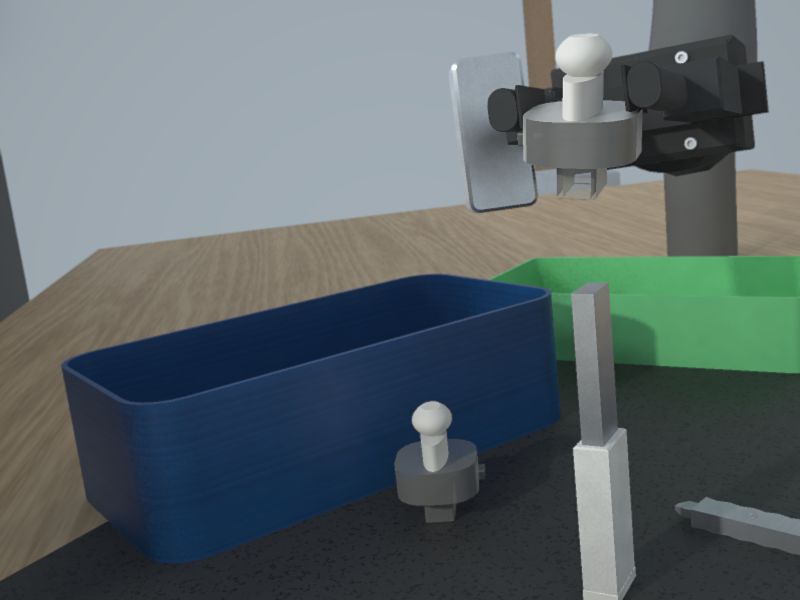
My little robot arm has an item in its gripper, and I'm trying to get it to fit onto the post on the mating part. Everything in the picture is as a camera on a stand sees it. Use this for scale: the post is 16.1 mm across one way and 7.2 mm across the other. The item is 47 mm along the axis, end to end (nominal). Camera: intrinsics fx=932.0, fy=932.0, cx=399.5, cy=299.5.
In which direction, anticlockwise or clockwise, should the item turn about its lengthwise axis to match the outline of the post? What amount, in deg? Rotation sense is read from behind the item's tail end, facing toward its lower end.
clockwise, 7°
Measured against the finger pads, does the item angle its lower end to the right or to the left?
left
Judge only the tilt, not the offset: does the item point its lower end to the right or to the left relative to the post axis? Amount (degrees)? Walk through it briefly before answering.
Lower end at x=582, y=191
30 mm back along its center line: x=583, y=94
If it were straight, that would be at x=575, y=93
The difference has a component of 7.6 px to the right
At about 3.35 px/mm, that's 7.6 / 3.35 = 2.3 mm
Its tail end leans asin(2.3 / 30) = 4° that way, so its lower end points to the left
Final answer: left, 4°
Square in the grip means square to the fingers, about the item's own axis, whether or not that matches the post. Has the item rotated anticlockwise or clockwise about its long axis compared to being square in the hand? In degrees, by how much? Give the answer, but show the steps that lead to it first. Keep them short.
Across its lower end, its midline runs from x=563, y=190 to x=601, y=191
Square in the fingers, that would run from x=563, y=190 to x=601, y=192
So it's rolled about 2° anticlockwise
Final answer: anticlockwise, 2°
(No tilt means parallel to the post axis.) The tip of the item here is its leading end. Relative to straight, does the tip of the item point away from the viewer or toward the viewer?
away
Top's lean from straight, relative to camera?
8° toward the camera.
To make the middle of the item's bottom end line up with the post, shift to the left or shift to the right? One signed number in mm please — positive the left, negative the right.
-0.5
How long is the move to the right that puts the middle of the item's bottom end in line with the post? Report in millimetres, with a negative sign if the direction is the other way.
0.5
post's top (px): x=590, y=288
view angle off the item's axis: 75°
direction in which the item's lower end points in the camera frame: [0.06, 0.93, 0.36]
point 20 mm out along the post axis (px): x=586, y=226
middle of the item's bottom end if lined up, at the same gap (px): x=583, y=191
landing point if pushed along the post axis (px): x=588, y=288
